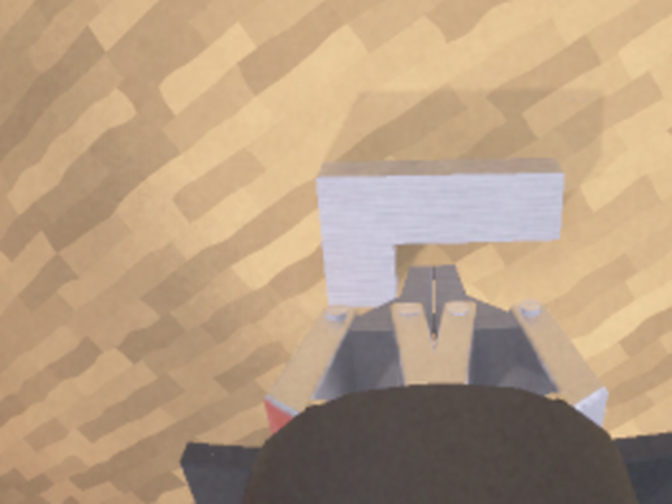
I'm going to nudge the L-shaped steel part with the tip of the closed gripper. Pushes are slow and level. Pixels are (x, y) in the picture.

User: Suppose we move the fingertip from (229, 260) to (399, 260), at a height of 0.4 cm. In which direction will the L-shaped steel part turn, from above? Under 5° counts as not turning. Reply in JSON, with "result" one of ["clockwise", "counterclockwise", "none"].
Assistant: {"result": "counterclockwise"}
